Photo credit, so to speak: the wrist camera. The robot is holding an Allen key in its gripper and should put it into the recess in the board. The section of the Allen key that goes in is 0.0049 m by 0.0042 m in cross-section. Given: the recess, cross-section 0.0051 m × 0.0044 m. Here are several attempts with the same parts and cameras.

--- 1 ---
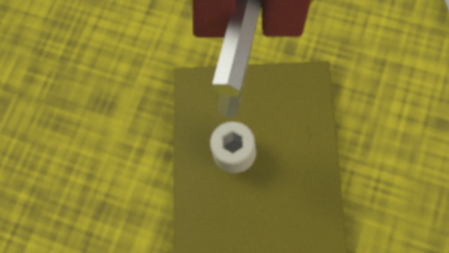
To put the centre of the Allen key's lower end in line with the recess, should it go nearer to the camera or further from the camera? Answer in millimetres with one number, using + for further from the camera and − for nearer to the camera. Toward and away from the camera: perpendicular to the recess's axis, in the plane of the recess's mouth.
-3.8

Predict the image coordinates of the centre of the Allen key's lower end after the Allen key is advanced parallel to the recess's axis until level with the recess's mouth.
(231, 125)

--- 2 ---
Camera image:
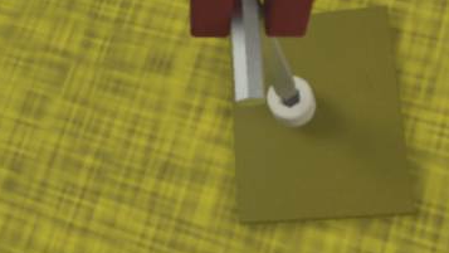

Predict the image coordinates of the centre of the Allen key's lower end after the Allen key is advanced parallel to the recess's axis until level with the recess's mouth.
(289, 96)

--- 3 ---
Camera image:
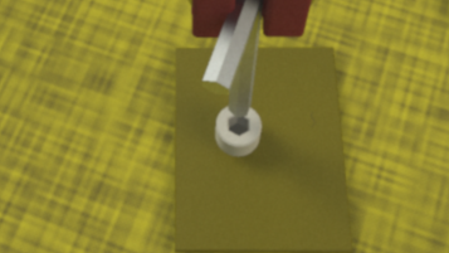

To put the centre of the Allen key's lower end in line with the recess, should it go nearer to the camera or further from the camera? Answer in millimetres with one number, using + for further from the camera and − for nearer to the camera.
-1.9

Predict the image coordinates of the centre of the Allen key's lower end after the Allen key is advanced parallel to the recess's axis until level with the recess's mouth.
(238, 116)

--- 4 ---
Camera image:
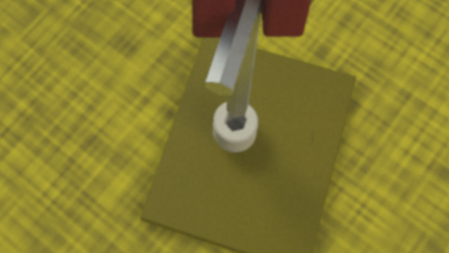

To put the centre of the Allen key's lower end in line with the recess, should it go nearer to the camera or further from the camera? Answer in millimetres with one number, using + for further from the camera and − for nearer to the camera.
+0.1

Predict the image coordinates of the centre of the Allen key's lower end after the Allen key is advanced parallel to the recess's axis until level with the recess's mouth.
(235, 120)

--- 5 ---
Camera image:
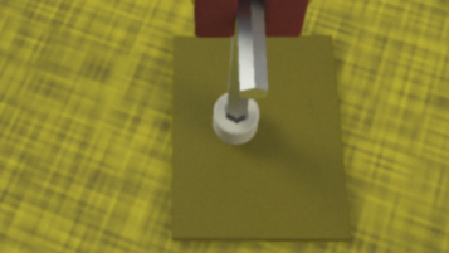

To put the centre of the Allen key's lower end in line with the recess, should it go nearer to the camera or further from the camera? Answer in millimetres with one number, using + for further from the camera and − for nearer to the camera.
0.0

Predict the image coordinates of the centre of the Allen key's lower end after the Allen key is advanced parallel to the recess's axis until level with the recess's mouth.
(236, 112)

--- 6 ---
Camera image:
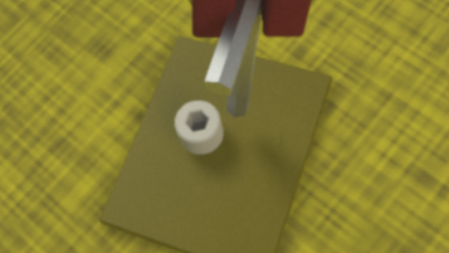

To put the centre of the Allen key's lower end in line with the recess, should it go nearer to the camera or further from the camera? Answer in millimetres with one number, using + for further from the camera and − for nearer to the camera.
-0.2

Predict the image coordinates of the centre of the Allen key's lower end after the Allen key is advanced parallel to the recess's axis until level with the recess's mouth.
(237, 108)

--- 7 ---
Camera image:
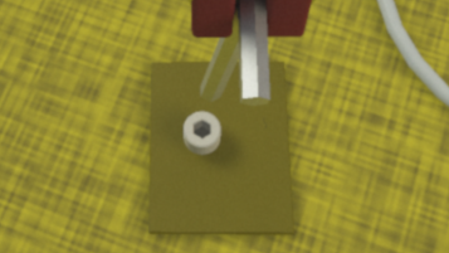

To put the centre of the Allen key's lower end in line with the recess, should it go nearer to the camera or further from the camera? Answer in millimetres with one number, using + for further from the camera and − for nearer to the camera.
+5.6

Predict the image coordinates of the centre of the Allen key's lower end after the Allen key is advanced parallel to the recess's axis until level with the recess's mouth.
(207, 149)
